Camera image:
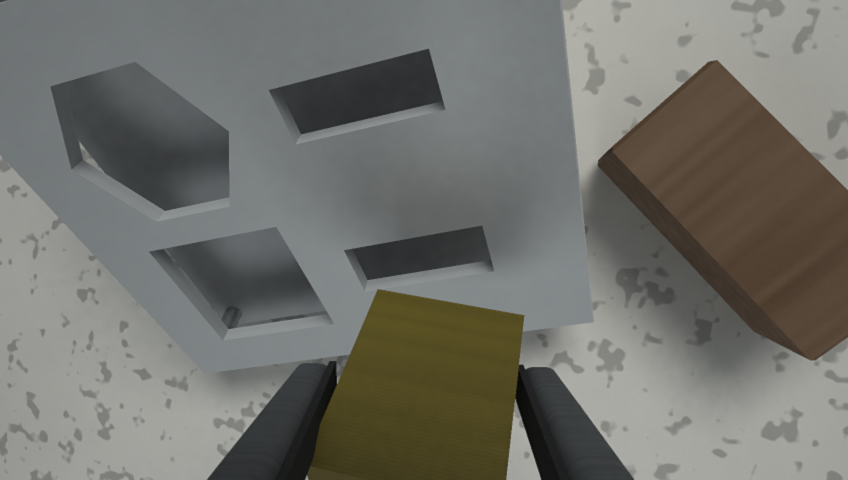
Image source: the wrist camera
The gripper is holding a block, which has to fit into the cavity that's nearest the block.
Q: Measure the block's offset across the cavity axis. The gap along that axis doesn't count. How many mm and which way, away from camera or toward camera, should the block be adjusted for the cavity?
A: 3 mm toward the camera.

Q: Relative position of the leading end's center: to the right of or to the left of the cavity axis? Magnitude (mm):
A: Right, 7 mm

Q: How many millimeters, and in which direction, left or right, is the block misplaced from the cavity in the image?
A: 7 mm, right

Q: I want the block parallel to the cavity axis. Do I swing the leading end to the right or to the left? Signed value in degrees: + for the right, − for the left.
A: -10

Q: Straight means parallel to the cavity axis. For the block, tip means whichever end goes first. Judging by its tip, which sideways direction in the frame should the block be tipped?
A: Left

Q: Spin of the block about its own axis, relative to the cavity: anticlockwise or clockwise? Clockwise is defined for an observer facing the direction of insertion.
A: Clockwise

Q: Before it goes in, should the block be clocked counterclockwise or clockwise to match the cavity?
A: counterclockwise

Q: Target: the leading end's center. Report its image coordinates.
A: [448, 320]

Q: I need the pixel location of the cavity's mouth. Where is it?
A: [419, 260]

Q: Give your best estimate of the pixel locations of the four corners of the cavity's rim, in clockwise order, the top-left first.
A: [343, 250], [482, 225], [494, 271], [364, 291]

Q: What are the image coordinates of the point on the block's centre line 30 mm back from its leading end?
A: [411, 462]

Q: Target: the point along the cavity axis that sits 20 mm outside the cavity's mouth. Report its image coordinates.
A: [412, 329]

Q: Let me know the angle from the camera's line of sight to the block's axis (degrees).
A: 51°

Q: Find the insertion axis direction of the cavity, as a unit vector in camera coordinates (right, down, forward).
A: [0.05, -0.64, 0.77]

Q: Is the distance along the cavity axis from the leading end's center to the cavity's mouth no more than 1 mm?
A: No

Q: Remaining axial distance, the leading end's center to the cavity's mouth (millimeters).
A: 15 mm

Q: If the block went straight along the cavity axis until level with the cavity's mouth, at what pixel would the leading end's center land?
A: [450, 271]

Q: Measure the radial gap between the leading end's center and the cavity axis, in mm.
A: 8 mm
